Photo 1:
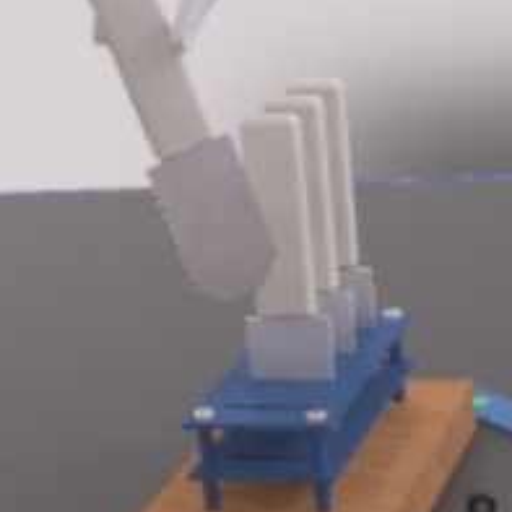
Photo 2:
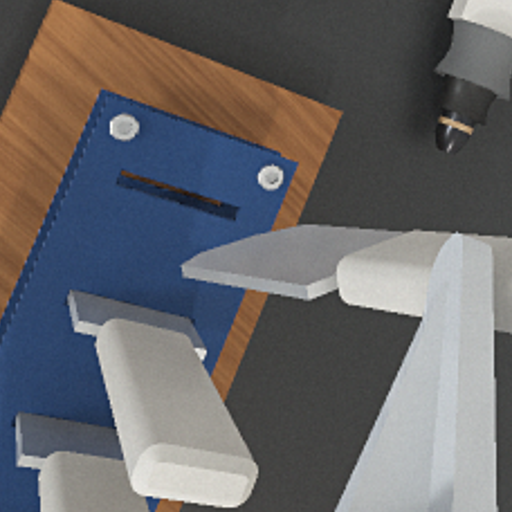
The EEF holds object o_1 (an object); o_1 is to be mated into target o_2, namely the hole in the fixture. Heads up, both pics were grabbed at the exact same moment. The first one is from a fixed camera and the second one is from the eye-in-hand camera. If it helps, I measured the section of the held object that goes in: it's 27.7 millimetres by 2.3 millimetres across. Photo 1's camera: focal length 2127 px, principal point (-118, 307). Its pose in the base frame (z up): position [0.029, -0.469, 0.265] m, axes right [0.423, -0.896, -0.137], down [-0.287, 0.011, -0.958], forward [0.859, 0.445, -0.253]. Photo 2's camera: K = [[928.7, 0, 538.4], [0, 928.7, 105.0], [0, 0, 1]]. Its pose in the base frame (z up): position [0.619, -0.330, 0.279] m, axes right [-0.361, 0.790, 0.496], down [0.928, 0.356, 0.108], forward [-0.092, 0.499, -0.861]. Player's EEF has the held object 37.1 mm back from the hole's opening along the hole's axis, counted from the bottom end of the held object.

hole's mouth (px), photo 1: (269, 406)
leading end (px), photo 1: (245, 292)
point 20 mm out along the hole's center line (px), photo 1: (263, 346)
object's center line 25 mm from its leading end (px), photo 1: (217, 224)
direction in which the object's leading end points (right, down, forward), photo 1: [0.41, 0.84, 0.35]
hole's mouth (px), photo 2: (180, 196)
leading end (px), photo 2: (228, 246)
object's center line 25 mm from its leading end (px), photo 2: (293, 254)
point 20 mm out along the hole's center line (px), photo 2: (195, 214)
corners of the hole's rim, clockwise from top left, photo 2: (122, 170), (240, 208), (235, 221), (116, 184)
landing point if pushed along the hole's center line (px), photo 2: (196, 209)
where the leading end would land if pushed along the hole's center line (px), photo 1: (256, 404)
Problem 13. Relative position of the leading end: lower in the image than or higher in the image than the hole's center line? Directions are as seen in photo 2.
lower
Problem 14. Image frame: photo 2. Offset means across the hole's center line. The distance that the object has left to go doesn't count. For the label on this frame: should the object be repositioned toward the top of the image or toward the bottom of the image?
Top
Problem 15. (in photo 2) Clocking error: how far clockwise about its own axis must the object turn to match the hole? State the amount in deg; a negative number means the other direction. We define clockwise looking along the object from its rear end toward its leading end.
31
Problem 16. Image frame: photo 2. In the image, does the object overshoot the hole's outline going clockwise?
No.
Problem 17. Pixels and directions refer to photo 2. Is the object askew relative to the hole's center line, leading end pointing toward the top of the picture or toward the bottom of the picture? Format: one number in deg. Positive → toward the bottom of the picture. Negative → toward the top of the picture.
8
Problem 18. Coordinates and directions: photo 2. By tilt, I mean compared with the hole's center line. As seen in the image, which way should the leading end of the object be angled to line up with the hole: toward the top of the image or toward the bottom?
top
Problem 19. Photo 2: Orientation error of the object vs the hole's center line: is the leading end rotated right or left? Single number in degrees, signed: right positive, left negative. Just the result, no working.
-17
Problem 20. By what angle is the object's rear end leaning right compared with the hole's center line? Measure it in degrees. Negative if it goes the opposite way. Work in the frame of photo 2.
17
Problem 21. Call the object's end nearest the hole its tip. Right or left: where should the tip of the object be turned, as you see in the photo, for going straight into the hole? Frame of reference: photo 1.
left
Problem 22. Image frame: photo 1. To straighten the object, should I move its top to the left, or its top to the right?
Top to the right
